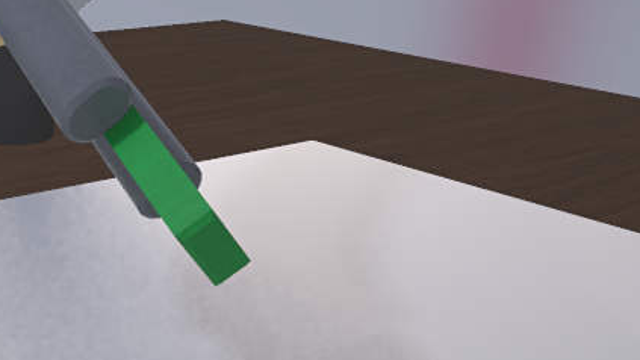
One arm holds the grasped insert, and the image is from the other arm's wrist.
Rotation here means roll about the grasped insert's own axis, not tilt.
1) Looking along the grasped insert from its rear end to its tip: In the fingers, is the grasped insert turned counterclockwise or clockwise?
counterclockwise
